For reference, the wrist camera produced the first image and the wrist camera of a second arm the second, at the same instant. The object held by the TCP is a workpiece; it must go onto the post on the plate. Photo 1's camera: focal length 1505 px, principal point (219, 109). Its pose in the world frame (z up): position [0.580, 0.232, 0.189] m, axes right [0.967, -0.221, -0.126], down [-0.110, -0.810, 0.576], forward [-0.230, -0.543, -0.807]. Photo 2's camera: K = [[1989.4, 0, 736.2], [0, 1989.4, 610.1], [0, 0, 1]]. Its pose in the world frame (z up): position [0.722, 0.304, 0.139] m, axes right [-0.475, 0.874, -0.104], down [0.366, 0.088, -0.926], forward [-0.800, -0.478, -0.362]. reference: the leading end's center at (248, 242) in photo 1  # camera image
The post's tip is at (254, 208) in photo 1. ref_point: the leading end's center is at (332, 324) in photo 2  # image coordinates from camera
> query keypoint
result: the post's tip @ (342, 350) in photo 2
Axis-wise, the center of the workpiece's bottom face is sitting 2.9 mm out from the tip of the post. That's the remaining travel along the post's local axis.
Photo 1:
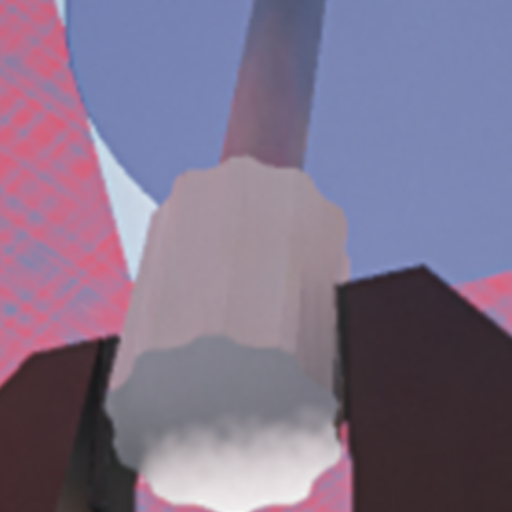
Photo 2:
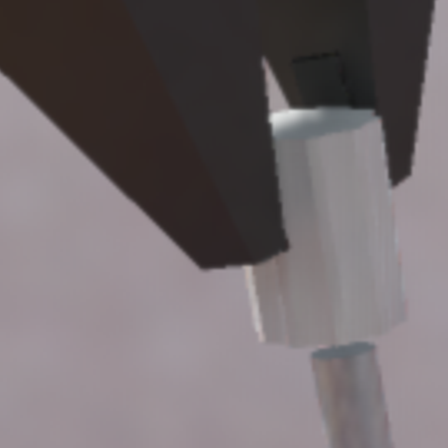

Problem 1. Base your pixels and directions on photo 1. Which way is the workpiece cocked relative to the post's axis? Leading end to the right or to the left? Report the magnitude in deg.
left, 1 deg
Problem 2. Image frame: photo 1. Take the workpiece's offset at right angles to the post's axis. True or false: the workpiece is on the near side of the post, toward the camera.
False
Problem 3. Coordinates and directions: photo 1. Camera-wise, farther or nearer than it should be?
Farther
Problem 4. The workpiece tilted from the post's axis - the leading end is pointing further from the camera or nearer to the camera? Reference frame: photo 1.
further
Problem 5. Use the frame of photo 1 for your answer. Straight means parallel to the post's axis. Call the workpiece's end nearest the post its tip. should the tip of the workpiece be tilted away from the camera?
no
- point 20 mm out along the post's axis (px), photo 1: (225, 378)
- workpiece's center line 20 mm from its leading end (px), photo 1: (226, 404)
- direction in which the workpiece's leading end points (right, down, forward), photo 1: [0.10, -0.51, 0.85]
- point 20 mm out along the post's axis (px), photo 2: (310, 172)
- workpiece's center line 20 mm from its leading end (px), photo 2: (304, 146)
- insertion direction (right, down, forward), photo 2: [0.10, 0.93, 0.36]
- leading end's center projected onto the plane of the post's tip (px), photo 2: (336, 349)
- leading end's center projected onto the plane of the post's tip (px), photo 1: (252, 220)
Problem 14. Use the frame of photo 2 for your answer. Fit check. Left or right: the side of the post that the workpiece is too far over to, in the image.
Left
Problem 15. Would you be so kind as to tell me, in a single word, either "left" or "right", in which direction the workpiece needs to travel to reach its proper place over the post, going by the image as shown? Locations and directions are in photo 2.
right
